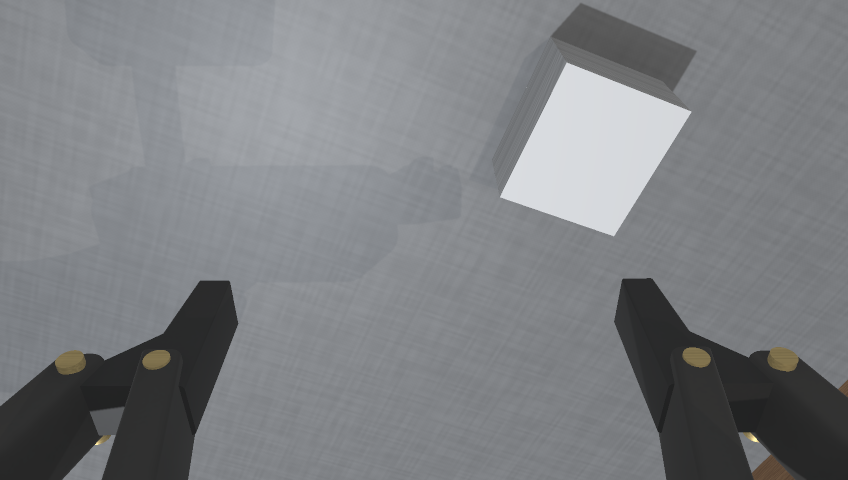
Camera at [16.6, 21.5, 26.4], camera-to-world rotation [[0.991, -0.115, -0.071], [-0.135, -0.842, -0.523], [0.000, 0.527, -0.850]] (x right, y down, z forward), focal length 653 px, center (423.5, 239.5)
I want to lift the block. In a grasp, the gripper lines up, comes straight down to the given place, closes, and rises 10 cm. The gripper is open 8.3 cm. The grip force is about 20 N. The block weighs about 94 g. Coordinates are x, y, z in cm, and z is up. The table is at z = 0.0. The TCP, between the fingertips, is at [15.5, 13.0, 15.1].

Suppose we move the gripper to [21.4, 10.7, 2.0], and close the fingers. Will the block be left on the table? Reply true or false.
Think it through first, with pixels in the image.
Open fingertips: [474, 132] and [682, 131]
Their height above the table: 2.0 cm
Way in: clear.
The fingers overlap it by 1.6 cm from their tips.
Width at the pads: 5.8 cm
Once gripped, the pads press on it about 20° from head-on.
Weight: about 94 g
Center of mass: [582, 137], 0.3 cm horizontally from the middle of where it's gripped
The pads can hold that.
Answer: false
